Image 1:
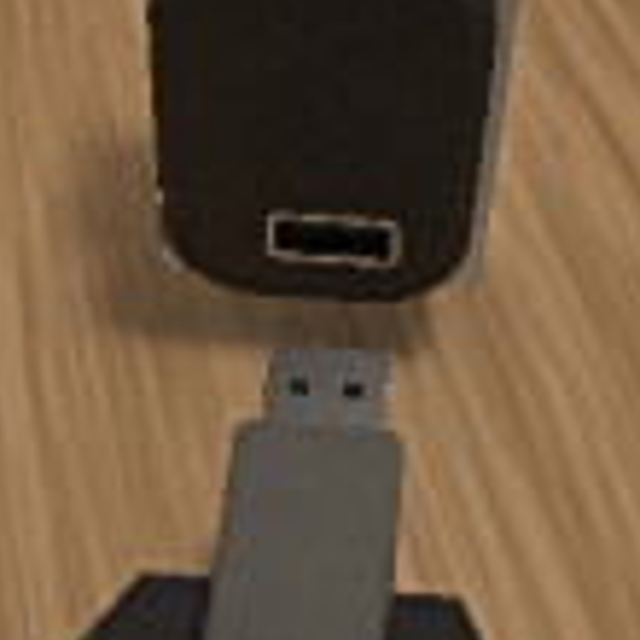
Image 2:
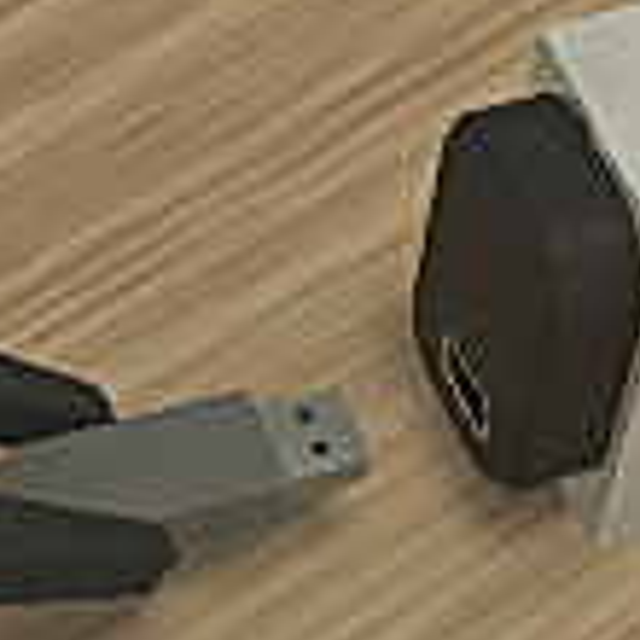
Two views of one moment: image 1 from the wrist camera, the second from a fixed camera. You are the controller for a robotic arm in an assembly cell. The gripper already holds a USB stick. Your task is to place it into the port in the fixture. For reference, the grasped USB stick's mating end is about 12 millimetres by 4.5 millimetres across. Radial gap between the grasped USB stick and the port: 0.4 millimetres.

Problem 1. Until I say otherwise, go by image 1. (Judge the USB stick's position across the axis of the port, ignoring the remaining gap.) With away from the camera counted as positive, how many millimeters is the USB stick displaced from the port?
1.8 mm

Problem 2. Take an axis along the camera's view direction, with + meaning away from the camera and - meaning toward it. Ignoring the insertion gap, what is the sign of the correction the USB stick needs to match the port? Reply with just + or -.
-

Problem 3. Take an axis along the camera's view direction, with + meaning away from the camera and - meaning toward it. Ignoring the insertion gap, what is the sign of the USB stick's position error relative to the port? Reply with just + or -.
+

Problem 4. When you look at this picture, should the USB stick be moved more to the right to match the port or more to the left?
left

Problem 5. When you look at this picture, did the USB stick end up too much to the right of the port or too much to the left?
right
